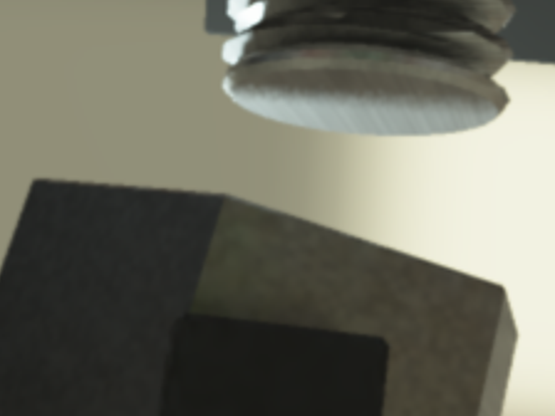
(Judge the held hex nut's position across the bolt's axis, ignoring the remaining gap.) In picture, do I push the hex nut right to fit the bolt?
Yes
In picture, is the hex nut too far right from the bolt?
No
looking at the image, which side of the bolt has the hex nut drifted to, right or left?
left
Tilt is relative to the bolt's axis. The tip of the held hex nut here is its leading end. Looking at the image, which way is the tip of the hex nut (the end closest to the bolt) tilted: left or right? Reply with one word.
right
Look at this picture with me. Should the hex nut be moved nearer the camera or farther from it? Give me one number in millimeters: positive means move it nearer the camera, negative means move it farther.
+8.5 mm
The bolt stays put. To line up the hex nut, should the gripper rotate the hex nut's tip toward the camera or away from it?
Rotate the tip 2° toward the camera.
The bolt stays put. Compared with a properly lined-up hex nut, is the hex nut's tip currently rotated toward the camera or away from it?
The tip is rotated 2° away from the camera.
